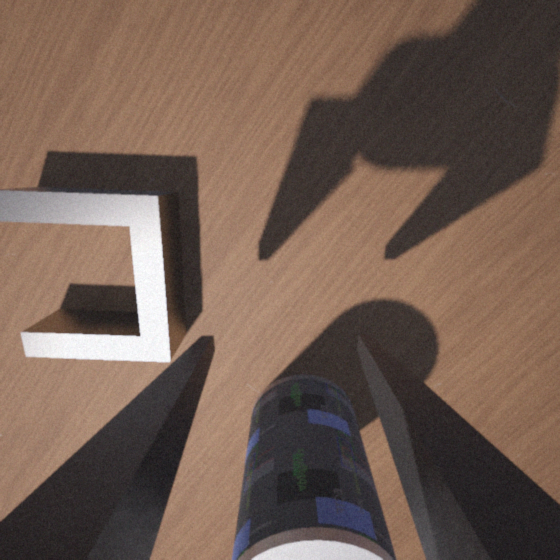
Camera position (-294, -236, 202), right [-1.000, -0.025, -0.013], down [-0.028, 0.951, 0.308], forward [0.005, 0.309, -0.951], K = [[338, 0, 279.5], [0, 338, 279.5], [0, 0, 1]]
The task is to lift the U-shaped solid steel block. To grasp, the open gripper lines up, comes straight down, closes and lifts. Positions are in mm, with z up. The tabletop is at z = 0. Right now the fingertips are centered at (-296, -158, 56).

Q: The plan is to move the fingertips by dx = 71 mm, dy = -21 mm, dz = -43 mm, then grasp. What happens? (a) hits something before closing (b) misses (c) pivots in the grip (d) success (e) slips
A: d

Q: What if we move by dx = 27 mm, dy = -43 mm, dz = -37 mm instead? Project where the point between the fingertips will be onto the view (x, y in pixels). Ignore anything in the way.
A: (239, 237)

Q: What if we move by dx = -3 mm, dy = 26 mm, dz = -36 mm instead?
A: (289, 351)
